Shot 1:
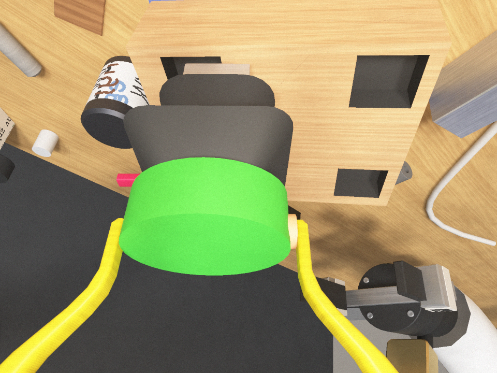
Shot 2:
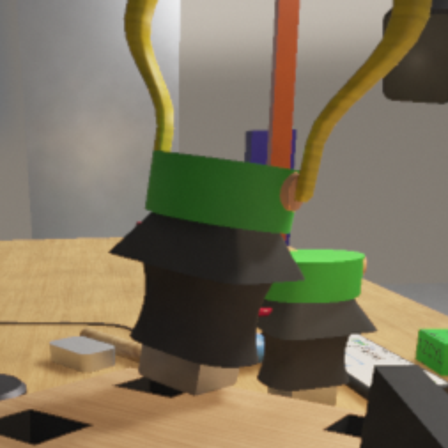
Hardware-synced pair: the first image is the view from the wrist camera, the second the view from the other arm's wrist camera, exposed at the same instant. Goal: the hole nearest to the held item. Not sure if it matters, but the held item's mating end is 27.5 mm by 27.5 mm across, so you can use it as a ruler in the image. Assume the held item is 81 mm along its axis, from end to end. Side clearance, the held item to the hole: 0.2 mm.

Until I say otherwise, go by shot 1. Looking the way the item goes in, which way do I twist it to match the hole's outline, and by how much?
Counterclockwise, 5.6°
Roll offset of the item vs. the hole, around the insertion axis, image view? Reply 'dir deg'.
cw 5.6
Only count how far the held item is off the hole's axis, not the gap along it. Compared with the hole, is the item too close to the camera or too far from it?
Too close
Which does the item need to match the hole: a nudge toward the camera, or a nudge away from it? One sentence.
It needs a nudge away from the camera.
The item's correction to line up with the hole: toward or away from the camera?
Away
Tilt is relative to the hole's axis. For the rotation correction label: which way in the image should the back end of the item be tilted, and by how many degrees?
Left, 6.5°
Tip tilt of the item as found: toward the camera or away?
As found, the tip is tilted 2.6° away from the camera.
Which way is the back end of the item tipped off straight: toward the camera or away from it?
The back end is tipped toward the camera.
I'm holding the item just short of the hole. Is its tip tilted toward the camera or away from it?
Away from the camera.
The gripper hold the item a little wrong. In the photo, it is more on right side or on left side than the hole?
Right side
